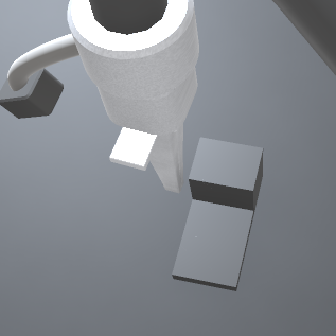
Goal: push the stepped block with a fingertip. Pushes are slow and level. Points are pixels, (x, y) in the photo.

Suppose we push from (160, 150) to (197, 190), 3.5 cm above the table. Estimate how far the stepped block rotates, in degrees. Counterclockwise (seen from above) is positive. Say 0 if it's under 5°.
13
